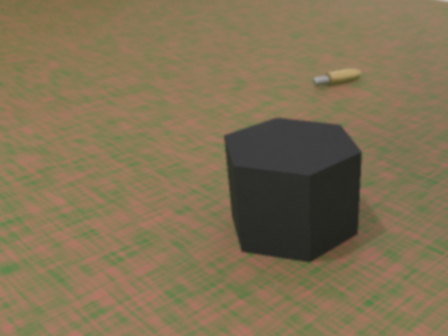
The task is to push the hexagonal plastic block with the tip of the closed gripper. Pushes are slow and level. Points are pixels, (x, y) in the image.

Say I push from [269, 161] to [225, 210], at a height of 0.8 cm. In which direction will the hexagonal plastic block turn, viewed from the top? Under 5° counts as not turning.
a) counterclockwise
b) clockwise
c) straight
a
